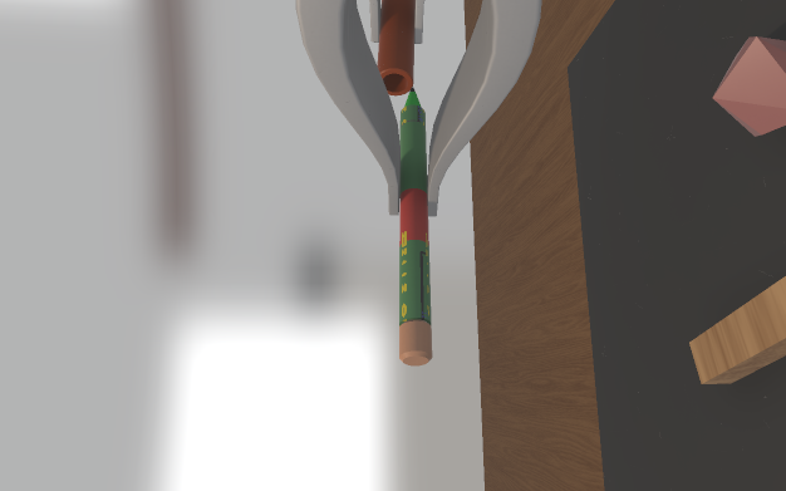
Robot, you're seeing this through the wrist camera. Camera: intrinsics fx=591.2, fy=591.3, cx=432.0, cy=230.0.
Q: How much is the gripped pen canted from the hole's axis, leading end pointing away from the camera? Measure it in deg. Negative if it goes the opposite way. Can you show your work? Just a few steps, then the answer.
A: If it were straight, the gripped pen would be seen about 45° from end-on
It's seen about 42° from end-on
Its tail end leans 45 - 42 = 3° towards the camera, so its leading end points away from the camera
So: 3

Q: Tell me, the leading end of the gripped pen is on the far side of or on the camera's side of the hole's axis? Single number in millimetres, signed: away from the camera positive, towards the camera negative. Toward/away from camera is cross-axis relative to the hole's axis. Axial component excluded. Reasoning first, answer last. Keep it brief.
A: Leading end at (412, 87), hole at (394, 83)
Gap along the axis ≈ 2.6 mm
Pushed straight in, it lands at (412, 82)
Its miss has a component of 1.4 px towards the camera
Scale that way ≈ 2.03 px/mm
Offset = 1.4 / 2.03 = 0.7 mm
So: -0.7

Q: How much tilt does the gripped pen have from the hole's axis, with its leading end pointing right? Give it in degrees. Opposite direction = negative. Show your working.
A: Leading end at (412, 87)
50 mm back along its center line: (413, 197)
If it were straight, that would be at (409, 202)
The difference has a component of 3.9 px right
At about 3.18 px/mm, that's 3.9 / 3.18 = 1.2 mm
Its tail end leans asin(1.2 / 50) = 1° that way, so its leading end points left
So: -1

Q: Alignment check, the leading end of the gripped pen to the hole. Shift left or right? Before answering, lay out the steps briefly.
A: Leading end at (412, 87), hole at (394, 83)
Gap along the axis ≈ 2.6 mm
Pushed straight in, it lands at (412, 82)
Its miss has a component of 17.8 px right
Scale that way ≈ 2.76 px/mm
Offset = 17.8 / 2.76 = 6.4 mm
So: Left
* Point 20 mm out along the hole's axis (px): (392, 124)
